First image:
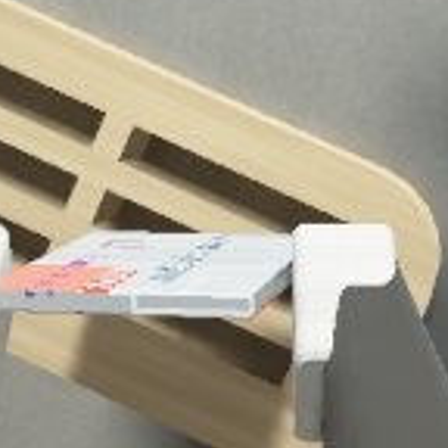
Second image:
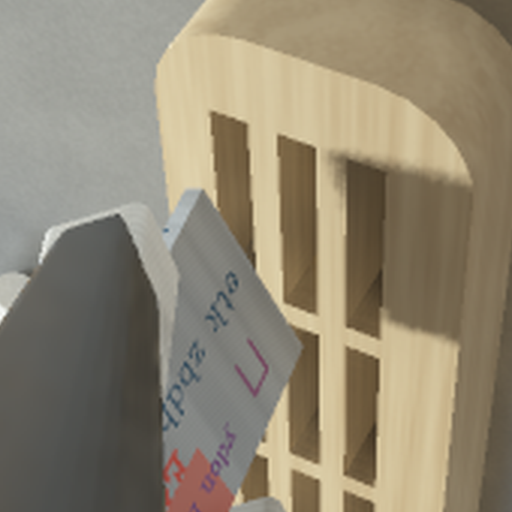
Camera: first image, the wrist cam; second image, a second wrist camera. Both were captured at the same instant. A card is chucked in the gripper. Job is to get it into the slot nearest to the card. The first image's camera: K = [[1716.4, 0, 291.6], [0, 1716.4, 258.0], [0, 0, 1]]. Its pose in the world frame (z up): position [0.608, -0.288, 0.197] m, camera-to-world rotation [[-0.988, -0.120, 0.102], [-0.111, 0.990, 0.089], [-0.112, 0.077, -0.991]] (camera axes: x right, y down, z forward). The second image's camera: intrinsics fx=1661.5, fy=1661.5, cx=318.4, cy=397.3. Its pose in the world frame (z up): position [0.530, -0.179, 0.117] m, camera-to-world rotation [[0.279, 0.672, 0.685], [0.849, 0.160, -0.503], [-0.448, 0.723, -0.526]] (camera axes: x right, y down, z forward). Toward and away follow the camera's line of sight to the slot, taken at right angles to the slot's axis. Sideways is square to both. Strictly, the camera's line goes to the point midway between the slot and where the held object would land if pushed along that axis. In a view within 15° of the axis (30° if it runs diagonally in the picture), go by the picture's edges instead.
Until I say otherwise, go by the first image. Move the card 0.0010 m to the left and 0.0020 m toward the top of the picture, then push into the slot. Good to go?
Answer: No. That move goes the wrong way. Swing the card's rear end 5° to the right and 5° toward the top of the picture, pivoting on its leading end. Roll it 24° clockwise, as seen from its rear end. Move the card 0.0010 m to the left and 0.0020 m toward the bottom of the picture. Then push it straight in.
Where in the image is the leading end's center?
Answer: (205, 243)
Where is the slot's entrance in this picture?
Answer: (207, 256)
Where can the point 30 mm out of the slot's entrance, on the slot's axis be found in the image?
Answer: (154, 281)
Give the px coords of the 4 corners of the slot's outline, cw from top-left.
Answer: (106, 188), (325, 289), (308, 325), (90, 224)
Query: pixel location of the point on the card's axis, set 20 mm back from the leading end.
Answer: (153, 278)
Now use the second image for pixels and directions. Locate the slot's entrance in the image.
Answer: (298, 230)
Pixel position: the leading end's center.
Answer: (247, 269)
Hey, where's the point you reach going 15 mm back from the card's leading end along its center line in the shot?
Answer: (192, 383)
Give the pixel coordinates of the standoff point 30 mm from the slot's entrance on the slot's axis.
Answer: (155, 441)
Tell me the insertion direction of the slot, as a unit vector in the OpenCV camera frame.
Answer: [0.45, -0.72, 0.53]
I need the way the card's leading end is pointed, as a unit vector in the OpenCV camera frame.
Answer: [0.34, -0.78, 0.53]
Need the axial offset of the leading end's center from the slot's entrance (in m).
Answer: 0.0072
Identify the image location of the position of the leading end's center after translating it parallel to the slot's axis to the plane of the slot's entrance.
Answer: (280, 222)
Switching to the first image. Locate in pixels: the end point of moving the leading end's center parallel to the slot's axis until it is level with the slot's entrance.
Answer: (215, 238)
